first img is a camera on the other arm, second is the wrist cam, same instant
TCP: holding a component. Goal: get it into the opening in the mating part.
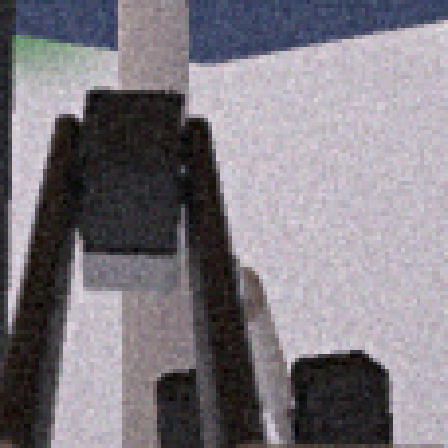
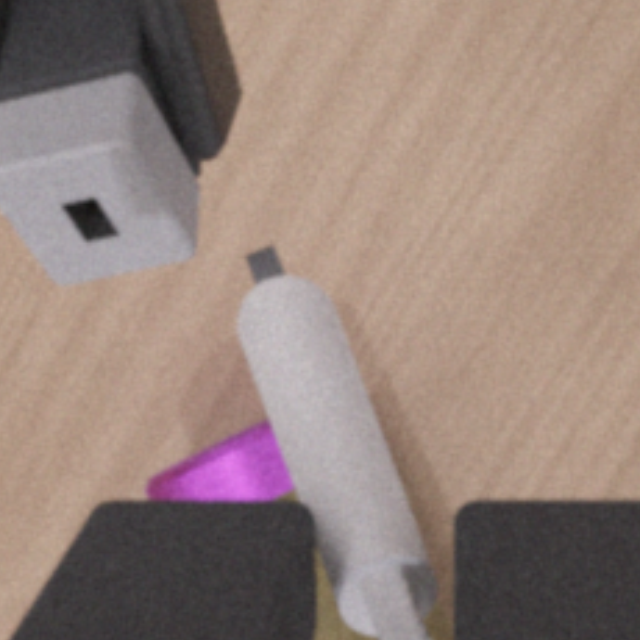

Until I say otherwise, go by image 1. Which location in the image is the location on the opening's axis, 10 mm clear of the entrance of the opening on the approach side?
(133, 296)
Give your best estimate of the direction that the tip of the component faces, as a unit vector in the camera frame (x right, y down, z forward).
[-0.28, -0.77, -0.57]
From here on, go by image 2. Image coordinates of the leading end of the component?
(266, 266)
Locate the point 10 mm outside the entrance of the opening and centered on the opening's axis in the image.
(77, 322)
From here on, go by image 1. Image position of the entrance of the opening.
(133, 250)
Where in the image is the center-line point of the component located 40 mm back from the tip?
(285, 422)
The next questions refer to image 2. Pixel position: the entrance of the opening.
(90, 220)
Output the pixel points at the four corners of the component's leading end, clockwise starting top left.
(244, 254), (273, 243), (287, 277), (259, 288)
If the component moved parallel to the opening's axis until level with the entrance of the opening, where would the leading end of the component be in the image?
(267, 208)
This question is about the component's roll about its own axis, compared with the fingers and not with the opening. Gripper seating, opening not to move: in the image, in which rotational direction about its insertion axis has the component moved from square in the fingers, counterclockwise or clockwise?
Counterclockwise
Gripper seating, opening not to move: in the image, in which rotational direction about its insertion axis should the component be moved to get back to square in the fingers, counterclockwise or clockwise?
Clockwise
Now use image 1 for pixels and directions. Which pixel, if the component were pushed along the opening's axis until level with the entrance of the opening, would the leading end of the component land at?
(232, 238)
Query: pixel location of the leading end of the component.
(229, 266)
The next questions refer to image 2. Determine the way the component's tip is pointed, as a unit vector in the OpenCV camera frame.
[-0.33, -0.69, 0.65]
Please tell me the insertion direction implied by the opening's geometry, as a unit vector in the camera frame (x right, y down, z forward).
[-0.06, -0.78, 0.62]
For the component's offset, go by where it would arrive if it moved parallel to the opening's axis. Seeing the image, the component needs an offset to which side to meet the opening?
The left
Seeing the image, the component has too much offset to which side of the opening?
The right
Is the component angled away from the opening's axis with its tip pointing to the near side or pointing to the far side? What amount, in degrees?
Far side, 8°
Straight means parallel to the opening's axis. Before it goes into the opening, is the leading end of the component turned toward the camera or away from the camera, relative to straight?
away
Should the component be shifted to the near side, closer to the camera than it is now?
No
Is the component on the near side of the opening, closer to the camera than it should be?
Yes
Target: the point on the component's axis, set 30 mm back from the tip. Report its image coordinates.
(388, 595)
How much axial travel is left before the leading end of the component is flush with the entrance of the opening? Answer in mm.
6 mm
